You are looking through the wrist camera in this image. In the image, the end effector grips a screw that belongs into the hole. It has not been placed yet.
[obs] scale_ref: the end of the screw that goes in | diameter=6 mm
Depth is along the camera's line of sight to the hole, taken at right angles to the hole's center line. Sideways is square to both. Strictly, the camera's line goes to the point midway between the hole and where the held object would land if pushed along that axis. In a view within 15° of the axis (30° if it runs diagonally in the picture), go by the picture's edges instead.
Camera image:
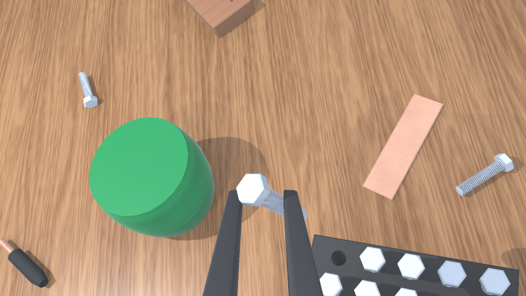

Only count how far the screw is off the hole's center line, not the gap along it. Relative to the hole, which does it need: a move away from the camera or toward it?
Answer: toward
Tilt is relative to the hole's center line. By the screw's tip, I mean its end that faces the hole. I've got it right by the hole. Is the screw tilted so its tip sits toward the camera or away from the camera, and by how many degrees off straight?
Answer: Tip toward the camera, 9.0°
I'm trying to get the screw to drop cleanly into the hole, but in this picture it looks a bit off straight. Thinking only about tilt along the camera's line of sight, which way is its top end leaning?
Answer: Away from the camera
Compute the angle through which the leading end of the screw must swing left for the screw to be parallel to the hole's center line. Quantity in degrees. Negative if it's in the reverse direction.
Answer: +17.3
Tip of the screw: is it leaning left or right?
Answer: Right.
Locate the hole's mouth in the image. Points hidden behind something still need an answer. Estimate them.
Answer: (338, 258)
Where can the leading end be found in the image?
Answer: (300, 215)
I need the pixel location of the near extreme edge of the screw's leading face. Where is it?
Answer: (303, 222)
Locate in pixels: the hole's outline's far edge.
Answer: (335, 251)
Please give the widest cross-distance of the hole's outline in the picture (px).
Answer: 16 px
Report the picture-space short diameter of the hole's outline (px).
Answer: 15 px
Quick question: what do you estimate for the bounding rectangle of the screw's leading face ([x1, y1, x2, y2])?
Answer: [293, 207, 307, 223]
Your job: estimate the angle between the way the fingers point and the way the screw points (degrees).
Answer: 61.4°
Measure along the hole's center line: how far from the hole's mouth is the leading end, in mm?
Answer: Can't tell exactly when looking along the axis: about 48 to 72 mm. A side view would help.
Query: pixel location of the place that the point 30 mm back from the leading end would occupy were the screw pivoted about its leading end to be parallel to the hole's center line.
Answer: (281, 184)
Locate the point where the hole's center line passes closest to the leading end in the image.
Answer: (319, 218)
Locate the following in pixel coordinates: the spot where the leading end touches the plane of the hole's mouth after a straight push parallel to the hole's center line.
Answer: (323, 255)
